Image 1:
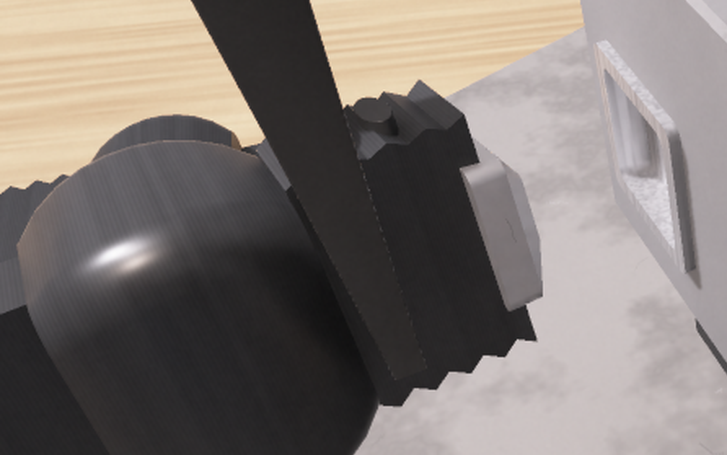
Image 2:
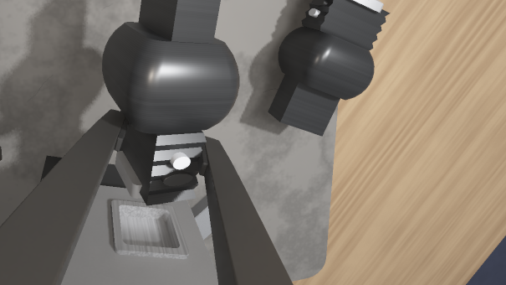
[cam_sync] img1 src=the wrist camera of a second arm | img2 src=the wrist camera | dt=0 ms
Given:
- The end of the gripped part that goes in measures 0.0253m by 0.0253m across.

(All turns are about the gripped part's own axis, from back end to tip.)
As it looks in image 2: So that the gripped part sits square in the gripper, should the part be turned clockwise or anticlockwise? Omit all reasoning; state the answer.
clockwise
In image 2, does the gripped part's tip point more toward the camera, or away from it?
away
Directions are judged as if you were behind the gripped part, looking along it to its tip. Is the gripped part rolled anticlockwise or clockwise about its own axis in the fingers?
anticlockwise
